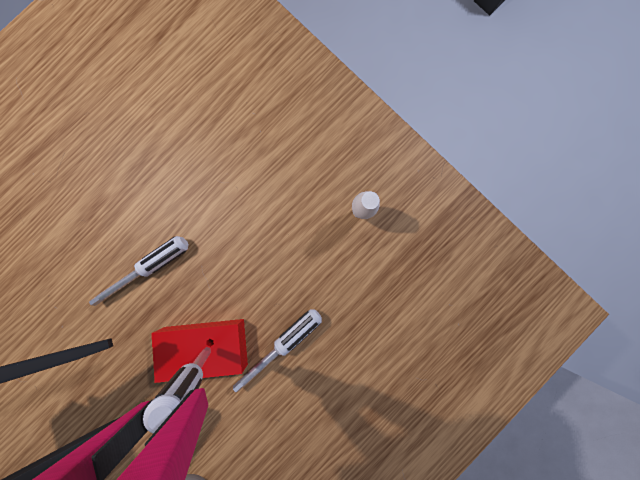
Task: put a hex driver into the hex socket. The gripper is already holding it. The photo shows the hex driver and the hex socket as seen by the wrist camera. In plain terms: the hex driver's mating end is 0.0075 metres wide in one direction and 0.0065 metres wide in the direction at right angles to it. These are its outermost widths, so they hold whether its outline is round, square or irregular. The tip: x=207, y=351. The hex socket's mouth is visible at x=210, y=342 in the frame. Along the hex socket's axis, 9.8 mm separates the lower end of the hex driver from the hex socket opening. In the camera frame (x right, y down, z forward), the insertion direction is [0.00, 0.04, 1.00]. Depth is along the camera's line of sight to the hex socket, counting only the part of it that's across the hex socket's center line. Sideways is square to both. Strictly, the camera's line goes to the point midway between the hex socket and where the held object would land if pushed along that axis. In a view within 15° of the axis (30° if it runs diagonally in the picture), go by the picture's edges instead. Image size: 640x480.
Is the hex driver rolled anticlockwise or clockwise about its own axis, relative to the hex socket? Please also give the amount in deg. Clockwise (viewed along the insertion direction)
Unclear from this view: probably between 0° and 30° anticlockwise. A closer look or another angle would help.
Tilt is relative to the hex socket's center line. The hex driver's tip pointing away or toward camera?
away
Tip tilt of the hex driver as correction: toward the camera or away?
As correction, the tip should be tilted 15° toward the camera.
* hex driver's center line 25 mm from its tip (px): x=200, y=360
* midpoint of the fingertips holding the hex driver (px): x=175, y=403
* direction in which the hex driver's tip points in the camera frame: [-0.24, 0.15, 0.96]
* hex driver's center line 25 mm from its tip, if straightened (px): x=192, y=364
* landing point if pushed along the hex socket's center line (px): x=212, y=346
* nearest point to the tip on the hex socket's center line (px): x=204, y=347
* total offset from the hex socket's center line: 4 mm
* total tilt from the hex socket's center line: 16°
